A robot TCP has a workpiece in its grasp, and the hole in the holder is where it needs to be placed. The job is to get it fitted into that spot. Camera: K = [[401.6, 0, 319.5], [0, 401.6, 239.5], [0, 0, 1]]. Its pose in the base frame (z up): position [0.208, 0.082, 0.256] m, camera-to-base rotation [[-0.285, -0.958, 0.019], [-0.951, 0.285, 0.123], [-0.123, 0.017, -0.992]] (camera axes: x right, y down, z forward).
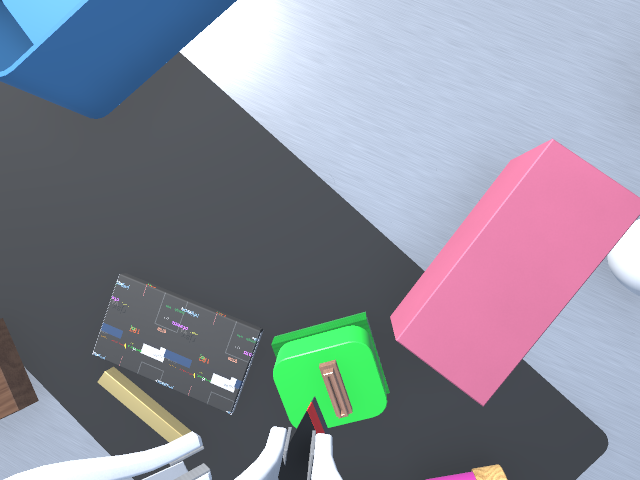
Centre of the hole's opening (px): (335, 396)
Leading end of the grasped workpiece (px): (323, 417)
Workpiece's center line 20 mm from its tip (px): (308, 448)
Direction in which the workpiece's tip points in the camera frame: [0.34, -0.30, 0.89]
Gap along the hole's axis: 30 mm
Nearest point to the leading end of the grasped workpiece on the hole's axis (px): (335, 432)
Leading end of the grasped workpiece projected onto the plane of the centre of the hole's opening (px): (325, 382)

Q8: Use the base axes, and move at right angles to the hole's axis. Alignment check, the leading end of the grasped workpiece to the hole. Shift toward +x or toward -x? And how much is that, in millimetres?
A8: 10 mm -x

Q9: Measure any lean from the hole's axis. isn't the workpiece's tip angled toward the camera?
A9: yes

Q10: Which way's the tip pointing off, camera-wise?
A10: Toward the camera.

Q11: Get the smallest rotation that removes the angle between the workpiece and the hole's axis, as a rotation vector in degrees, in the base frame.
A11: [17, -1, 4]

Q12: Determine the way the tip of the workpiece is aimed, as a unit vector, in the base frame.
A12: [0.20, -0.30, -0.93]

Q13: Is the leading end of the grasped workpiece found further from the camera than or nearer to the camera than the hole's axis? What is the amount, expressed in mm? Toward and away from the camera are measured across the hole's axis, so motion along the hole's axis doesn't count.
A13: 8 mm nearer

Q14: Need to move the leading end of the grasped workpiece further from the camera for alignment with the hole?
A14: Yes

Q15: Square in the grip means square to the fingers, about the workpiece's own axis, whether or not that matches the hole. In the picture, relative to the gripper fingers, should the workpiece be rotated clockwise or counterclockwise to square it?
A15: It should be rotated clockwise.

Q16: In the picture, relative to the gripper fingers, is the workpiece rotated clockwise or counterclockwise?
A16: It's rotated counterclockwise.

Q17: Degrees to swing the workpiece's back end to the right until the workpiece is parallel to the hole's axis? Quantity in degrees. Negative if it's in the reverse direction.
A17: 16.8
